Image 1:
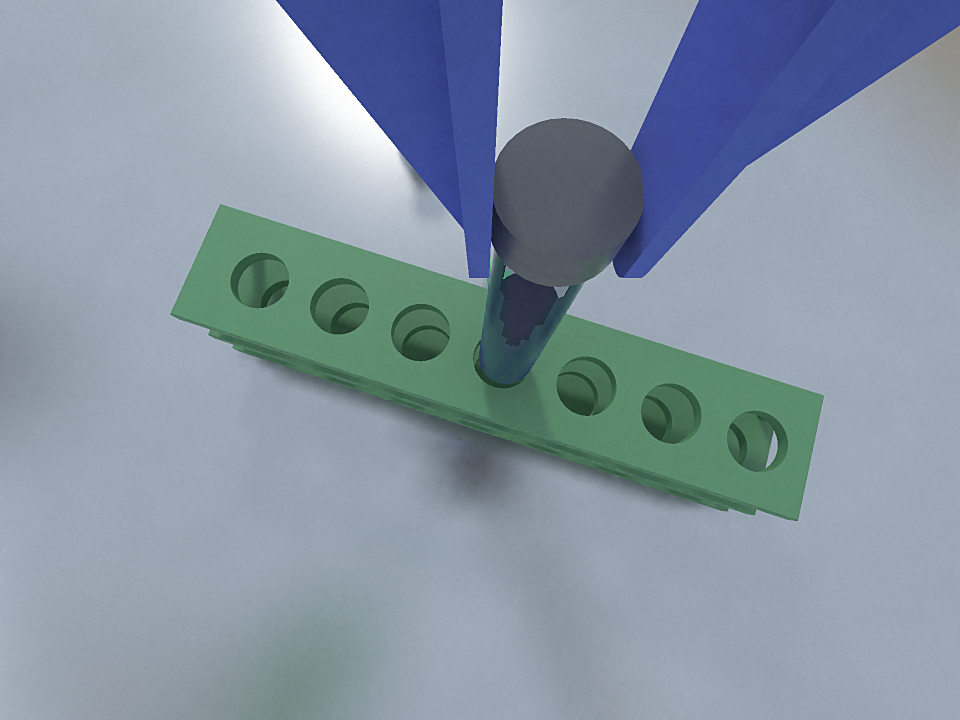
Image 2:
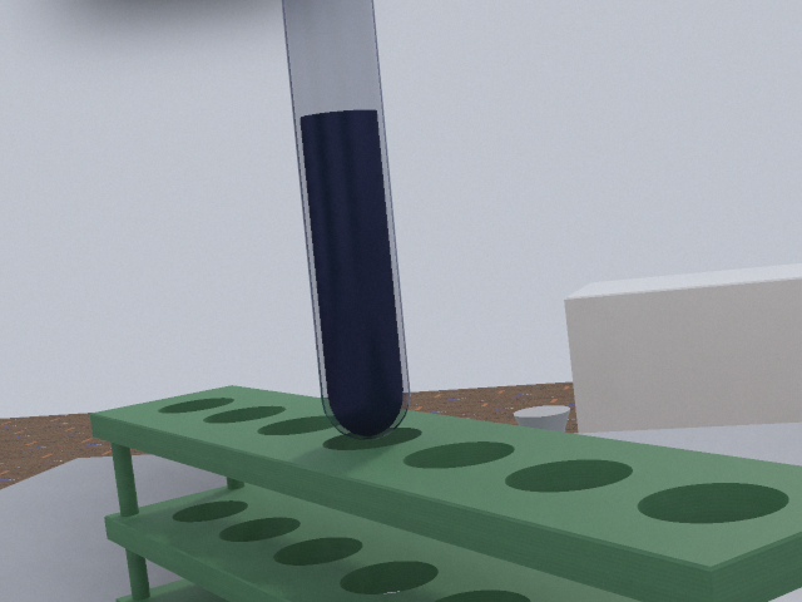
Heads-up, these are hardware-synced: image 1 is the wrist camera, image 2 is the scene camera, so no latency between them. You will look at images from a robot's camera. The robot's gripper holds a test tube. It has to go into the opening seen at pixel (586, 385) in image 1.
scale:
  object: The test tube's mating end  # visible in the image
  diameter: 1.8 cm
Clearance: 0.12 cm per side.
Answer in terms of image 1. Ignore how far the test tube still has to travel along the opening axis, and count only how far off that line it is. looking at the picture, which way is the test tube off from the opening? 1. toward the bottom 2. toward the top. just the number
2
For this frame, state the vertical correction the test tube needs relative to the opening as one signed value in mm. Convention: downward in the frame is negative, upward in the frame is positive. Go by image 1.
-8 mm
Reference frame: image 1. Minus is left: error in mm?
-28 mm
